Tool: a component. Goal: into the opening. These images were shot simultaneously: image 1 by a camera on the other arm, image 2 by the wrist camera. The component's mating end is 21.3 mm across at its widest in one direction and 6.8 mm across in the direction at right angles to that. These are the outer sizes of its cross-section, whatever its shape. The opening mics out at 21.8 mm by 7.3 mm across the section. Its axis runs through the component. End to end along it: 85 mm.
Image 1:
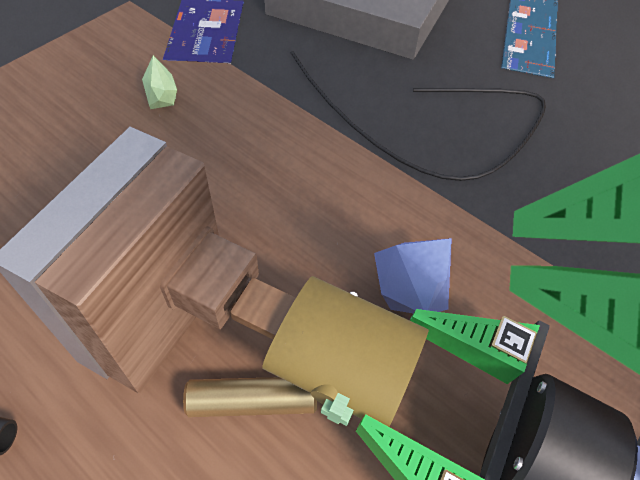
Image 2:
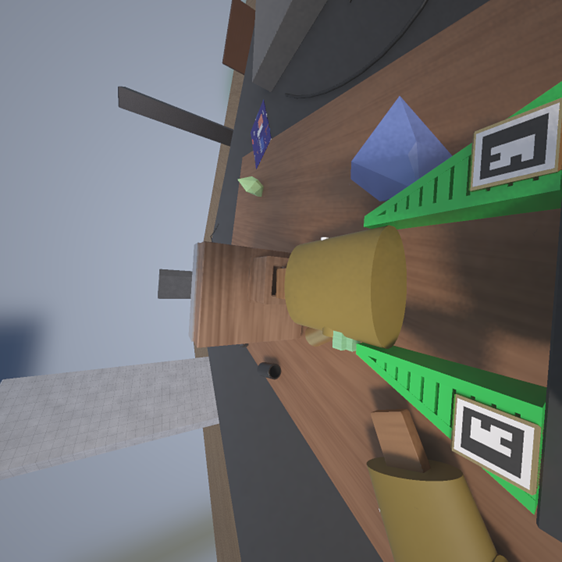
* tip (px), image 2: [280, 283]
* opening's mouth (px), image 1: [238, 291]
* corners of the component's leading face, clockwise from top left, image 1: [252, 277], [252, 284], [231, 317], [230, 311]
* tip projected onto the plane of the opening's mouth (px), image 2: [278, 283]
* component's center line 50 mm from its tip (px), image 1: [337, 343]
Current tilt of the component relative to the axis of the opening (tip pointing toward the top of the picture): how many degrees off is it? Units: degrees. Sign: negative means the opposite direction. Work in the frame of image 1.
-1
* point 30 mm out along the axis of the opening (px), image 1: [293, 318]
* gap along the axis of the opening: 3.1 mm
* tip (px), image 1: [241, 297]
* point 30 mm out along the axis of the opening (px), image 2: [300, 282]
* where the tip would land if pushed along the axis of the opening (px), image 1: [236, 294]
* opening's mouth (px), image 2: [277, 280]
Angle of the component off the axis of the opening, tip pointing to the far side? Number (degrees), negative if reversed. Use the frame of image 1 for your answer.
-4
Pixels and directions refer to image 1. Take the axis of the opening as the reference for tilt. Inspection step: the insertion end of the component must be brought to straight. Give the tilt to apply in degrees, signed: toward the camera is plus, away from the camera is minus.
-4°
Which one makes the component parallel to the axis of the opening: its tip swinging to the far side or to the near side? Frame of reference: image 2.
far side
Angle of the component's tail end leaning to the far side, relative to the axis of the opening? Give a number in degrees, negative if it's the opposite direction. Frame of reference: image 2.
3
